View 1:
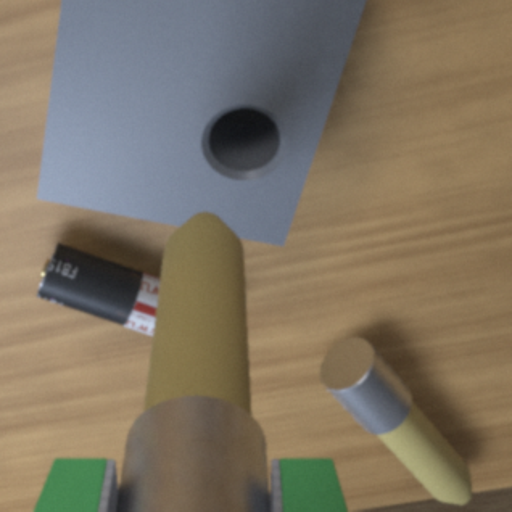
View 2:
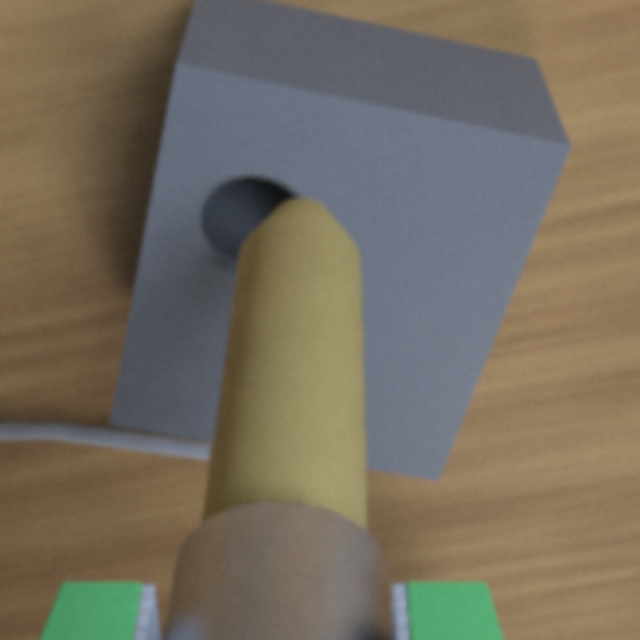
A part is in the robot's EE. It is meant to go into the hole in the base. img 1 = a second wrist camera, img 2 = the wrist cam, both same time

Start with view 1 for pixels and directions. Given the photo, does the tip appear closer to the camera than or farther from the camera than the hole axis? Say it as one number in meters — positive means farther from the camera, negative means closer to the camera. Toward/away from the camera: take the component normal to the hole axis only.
0.0153
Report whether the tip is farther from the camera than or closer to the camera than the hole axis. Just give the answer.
farther
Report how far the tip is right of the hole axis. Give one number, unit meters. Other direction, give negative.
-0.0107
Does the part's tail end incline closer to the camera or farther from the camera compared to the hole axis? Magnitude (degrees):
2° closer
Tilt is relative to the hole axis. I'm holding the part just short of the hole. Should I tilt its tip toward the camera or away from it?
Toward the camera.
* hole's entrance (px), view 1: [244, 143]
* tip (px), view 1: [205, 227]
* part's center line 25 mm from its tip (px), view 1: [202, 286]
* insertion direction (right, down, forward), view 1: [0.00, -0.46, 0.89]
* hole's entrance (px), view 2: [251, 226]
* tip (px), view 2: [302, 221]
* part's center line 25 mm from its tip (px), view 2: [296, 316]
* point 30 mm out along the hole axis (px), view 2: [239, 325]
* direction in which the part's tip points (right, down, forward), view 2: [0.01, -0.48, 0.88]
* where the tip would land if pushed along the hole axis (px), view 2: [304, 162]
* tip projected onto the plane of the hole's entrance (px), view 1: [207, 188]
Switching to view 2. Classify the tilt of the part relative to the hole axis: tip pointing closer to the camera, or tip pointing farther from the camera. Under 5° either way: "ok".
ok
